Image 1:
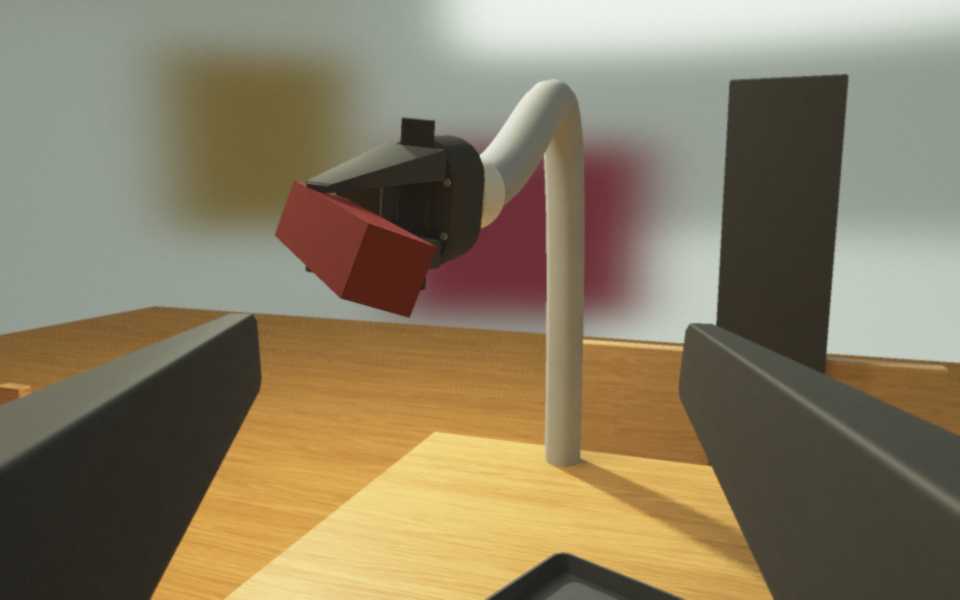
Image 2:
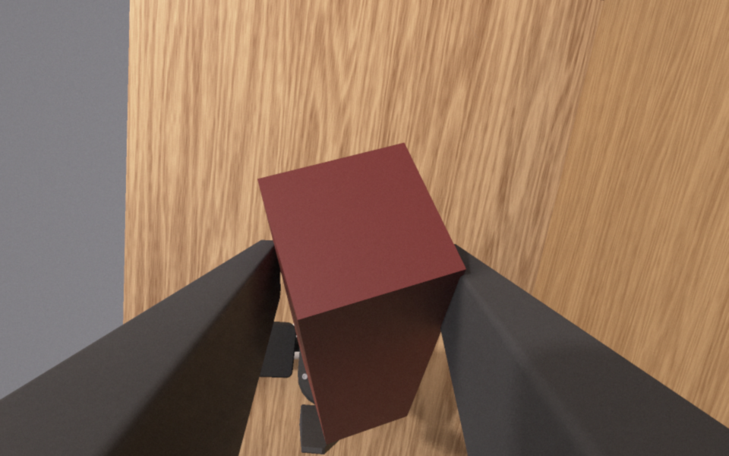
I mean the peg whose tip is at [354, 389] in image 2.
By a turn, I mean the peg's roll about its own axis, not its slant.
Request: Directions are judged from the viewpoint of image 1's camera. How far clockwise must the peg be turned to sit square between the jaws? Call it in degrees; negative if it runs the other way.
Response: -19
